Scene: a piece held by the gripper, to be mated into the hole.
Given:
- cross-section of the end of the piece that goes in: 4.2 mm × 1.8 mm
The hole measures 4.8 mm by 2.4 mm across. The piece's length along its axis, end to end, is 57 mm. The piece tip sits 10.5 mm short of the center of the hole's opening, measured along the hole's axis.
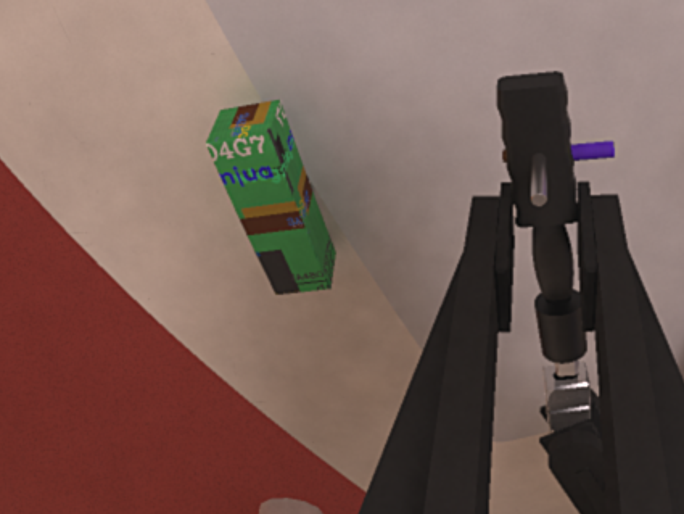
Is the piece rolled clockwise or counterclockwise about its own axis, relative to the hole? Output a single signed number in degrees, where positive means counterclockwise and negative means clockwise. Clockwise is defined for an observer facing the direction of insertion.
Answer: -7

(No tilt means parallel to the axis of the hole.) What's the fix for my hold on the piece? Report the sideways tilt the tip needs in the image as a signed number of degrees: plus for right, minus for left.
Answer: -3°

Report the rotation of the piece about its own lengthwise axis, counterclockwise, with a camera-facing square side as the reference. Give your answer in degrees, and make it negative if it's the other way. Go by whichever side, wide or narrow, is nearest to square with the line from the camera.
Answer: -4

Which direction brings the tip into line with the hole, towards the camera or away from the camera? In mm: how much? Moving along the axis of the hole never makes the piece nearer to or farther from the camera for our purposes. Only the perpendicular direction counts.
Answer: 8 mm away

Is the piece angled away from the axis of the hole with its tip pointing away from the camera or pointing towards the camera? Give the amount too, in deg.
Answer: 1 degree towards
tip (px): (567, 371)
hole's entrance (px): (565, 374)
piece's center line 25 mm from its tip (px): (554, 267)
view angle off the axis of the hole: 39 degrees
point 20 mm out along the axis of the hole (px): (561, 303)
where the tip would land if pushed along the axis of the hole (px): (569, 406)
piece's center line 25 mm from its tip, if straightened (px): (561, 269)
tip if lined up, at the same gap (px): (563, 339)
